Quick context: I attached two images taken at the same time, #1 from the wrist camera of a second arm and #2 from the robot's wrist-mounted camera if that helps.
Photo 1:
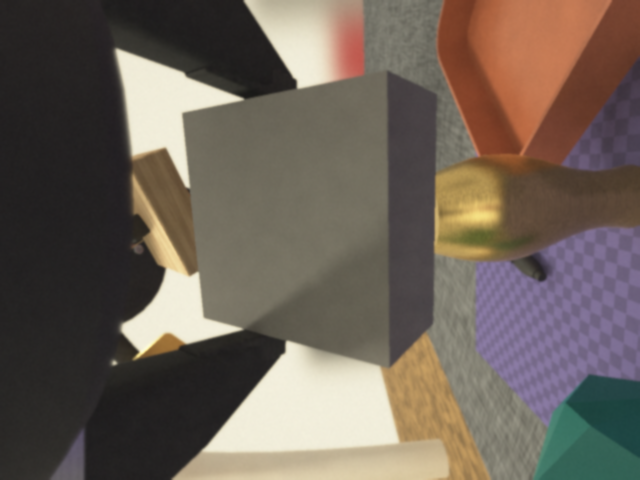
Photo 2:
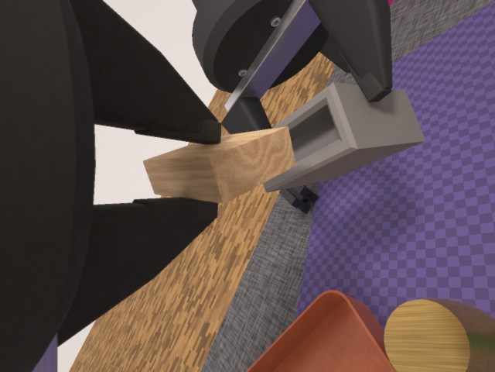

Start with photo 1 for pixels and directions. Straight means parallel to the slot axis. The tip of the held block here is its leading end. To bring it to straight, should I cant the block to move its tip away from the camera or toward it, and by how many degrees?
Tip away from the camera, 13.9°
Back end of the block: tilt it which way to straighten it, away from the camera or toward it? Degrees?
Toward the camera, 13.9°
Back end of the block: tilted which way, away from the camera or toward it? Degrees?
Away from the camera, 13.9°
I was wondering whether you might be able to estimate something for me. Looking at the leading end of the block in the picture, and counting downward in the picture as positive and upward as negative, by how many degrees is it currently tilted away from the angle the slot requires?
+1.6°
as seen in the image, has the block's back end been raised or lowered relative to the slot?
it's been raised.
